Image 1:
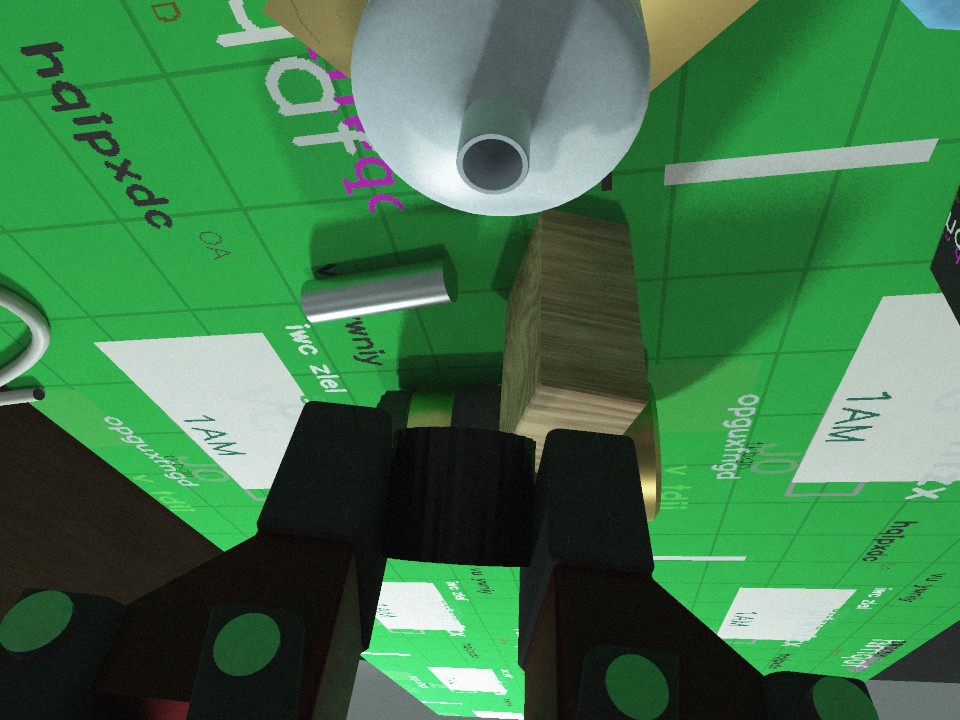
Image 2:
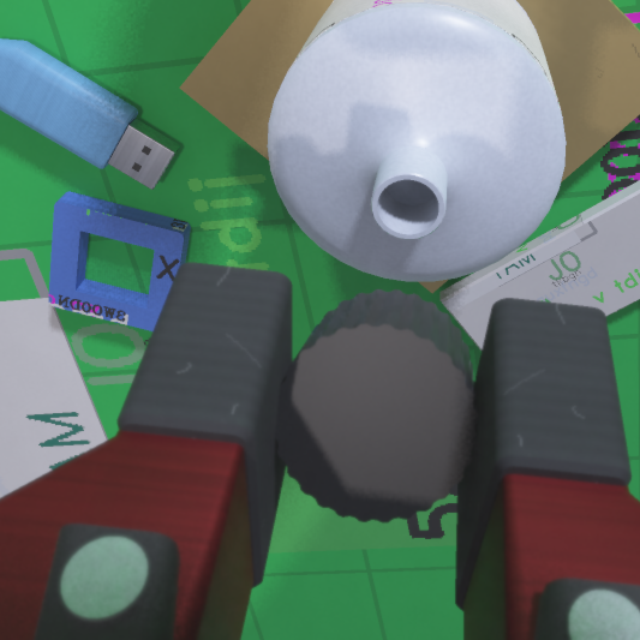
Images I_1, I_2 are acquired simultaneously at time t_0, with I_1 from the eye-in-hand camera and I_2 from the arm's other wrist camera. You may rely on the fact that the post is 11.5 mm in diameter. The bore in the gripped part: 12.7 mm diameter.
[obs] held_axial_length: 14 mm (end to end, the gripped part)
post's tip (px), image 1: (492, 165)
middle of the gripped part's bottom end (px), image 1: (464, 438)
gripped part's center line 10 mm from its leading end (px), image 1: (458, 526)
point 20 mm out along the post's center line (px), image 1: (484, 254)
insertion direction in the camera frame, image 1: [0.07, -0.79, 0.60]
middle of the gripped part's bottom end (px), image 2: (387, 373)
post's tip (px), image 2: (408, 207)
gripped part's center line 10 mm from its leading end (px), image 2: (378, 408)
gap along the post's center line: 46 mm
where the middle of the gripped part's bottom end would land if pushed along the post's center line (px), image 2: (413, 175)
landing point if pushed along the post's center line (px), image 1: (488, 194)
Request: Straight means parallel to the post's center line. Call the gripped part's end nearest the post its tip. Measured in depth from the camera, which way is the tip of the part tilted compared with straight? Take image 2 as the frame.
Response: Away from the camera
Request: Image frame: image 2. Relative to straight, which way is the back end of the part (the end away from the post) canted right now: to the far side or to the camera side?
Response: Camera side
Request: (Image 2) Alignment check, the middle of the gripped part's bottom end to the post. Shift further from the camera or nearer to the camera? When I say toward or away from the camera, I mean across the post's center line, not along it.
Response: further
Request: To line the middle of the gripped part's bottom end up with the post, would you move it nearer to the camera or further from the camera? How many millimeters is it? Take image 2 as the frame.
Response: further, 6 mm
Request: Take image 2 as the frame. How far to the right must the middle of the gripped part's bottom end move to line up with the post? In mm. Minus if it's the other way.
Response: 0
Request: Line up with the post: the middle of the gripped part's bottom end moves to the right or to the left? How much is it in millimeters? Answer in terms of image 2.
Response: 0 mm
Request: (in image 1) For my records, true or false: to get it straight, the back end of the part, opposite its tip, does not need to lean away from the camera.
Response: True
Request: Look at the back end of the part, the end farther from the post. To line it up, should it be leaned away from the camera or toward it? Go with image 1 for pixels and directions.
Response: Toward it
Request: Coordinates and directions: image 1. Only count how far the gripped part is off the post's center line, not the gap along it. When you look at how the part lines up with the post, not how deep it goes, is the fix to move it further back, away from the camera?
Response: No
